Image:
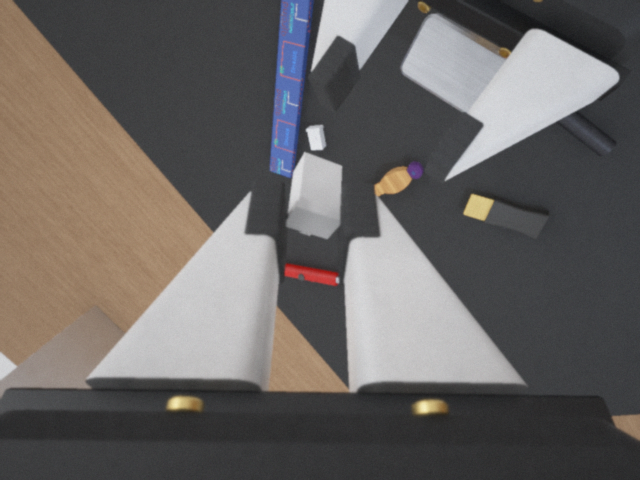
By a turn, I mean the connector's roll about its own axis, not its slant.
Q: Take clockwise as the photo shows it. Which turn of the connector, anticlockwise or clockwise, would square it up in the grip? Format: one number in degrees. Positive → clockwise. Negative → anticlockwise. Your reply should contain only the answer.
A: -23
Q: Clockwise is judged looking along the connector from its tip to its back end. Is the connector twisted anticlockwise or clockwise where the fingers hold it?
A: Anticlockwise
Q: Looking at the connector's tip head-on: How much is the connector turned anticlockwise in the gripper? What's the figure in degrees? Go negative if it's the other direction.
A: 23
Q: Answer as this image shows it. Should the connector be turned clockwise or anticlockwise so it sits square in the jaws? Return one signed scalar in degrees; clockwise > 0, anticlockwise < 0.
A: -23
